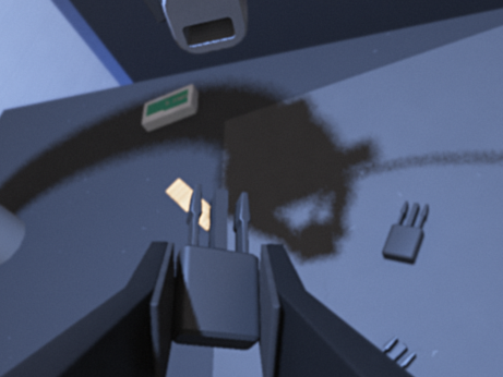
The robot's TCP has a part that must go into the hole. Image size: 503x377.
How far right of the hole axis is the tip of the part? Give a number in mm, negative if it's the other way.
+4.7
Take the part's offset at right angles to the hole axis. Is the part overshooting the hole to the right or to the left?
right
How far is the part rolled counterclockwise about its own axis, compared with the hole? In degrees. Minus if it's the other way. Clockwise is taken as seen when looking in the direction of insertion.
-30.0
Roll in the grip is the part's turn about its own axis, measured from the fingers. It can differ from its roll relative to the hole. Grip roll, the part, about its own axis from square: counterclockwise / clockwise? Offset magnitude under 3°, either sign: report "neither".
Clockwise
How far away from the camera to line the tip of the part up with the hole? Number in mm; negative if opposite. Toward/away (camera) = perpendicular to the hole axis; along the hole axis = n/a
-1.2
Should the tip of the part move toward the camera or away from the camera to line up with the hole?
Toward
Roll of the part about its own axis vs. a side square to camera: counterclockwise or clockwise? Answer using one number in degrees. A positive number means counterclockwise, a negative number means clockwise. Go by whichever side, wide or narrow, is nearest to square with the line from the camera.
-14.4
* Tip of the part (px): (218, 195)
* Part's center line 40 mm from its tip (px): (215, 332)
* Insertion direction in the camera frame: [0.01, -0.88, 0.48]
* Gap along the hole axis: 69.3 mm
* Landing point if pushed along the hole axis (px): (222, 36)
